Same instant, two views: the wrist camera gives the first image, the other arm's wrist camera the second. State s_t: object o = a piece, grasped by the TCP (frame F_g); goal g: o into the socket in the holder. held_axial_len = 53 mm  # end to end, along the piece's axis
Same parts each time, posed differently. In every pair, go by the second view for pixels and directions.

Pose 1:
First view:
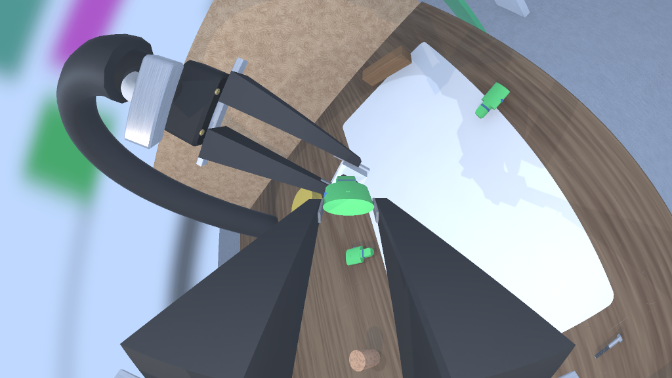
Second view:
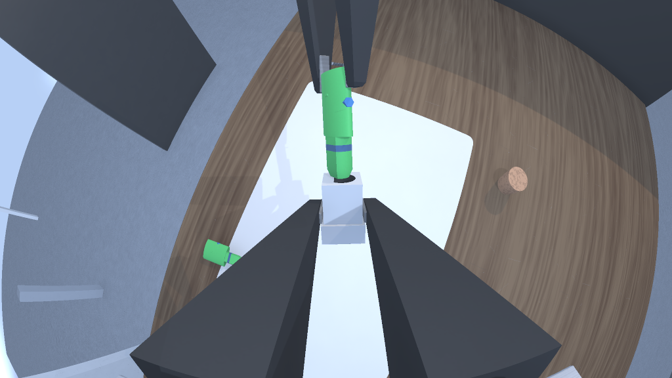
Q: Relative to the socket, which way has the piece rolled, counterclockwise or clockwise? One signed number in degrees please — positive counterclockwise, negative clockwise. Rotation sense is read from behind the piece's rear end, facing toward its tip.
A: 27
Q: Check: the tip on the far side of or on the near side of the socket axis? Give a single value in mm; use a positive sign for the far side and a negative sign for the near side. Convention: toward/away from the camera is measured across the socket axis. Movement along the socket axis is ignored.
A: -2.4
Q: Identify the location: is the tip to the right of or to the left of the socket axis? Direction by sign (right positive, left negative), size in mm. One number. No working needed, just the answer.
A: -1.4
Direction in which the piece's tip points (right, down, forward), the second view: [0.04, 0.97, 0.26]

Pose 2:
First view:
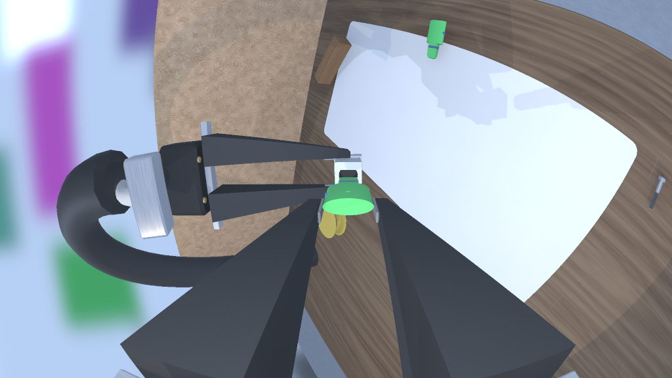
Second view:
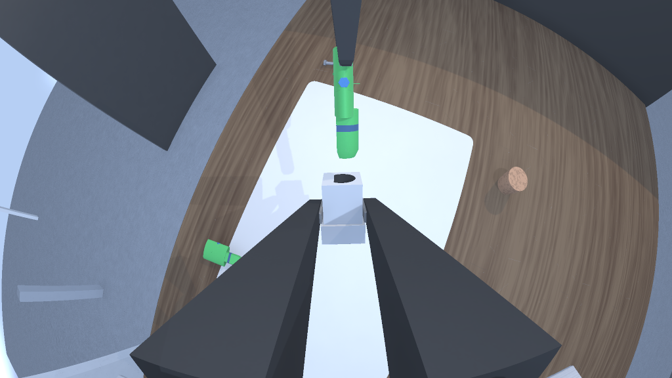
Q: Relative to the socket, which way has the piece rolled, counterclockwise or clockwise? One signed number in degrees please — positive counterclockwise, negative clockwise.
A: 0
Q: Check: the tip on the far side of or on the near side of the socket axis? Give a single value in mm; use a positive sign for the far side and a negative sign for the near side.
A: 0.2
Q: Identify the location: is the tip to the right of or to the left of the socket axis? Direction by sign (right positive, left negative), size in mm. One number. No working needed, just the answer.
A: 1.9
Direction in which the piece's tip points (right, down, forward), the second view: [0.03, 0.93, 0.38]

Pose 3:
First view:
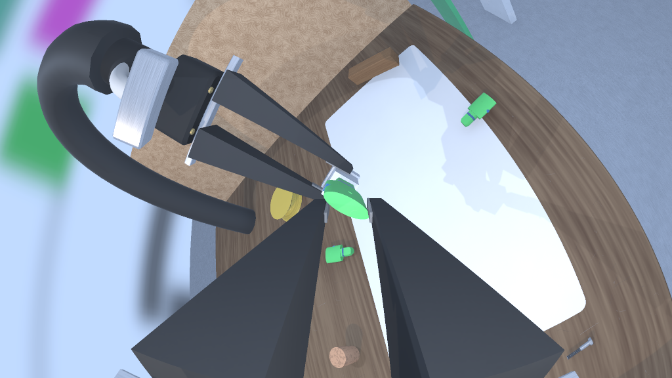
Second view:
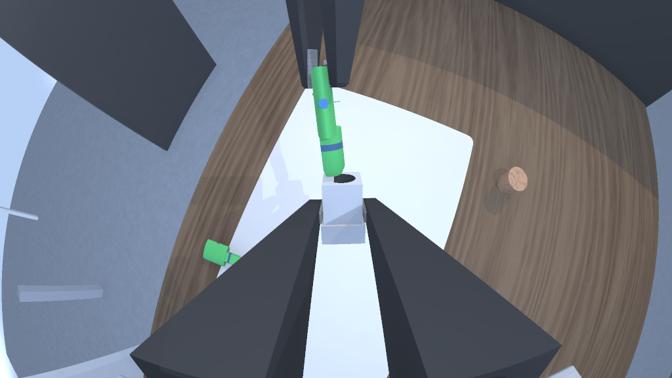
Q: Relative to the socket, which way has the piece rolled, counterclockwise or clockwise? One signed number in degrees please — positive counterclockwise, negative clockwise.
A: 2
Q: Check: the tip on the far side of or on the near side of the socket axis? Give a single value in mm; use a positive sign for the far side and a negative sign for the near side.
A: -0.1
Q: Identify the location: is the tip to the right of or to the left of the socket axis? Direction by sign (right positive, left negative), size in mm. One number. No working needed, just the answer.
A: -4.9
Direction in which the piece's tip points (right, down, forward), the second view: [0.10, 0.92, 0.37]

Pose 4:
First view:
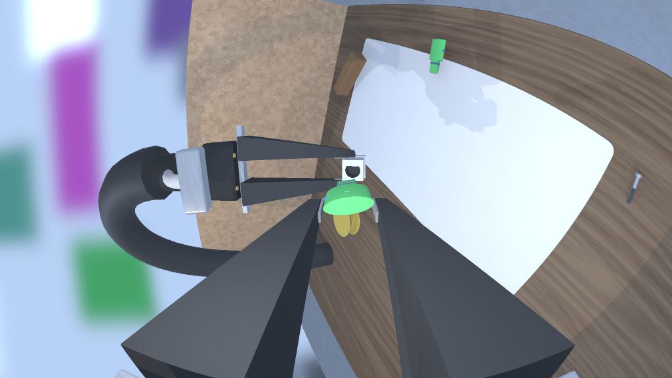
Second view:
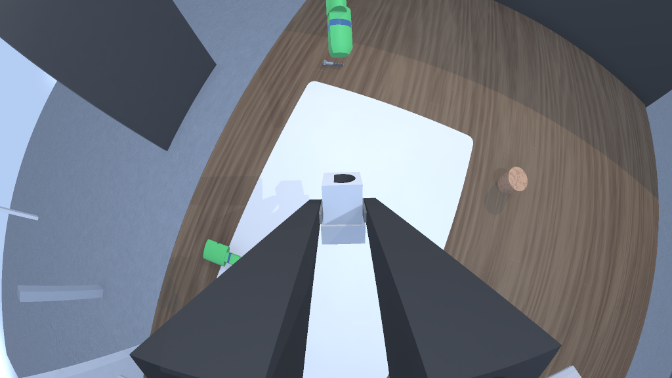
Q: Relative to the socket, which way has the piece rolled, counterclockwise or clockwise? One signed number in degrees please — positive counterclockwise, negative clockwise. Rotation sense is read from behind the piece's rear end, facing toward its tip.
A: 8
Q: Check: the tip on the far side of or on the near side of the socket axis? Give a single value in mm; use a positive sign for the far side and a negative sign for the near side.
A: 0.1
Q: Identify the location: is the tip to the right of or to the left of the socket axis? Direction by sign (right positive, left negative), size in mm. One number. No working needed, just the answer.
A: 0.1
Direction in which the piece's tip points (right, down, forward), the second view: [0.04, 0.96, 0.27]

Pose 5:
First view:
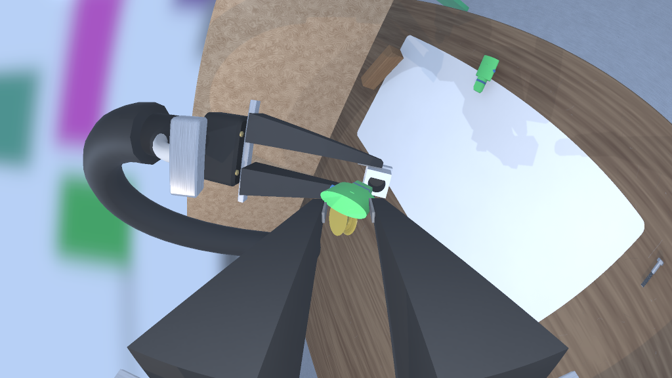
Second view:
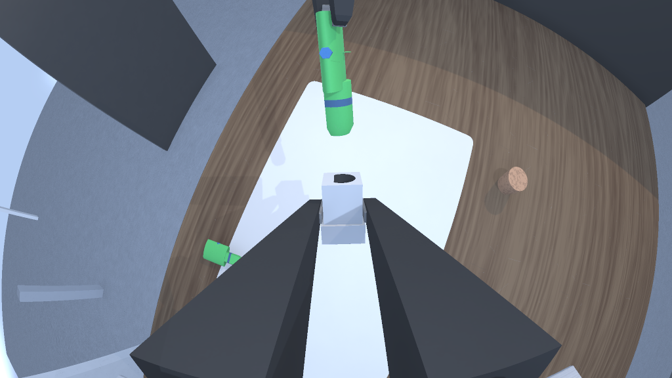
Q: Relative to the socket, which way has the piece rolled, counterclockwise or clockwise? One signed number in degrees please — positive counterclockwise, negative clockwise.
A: -10
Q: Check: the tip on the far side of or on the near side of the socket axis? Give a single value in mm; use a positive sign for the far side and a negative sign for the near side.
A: -9.3
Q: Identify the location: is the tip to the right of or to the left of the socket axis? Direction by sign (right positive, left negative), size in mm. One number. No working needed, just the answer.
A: -0.8
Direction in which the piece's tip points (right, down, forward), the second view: [0.08, 0.86, 0.51]
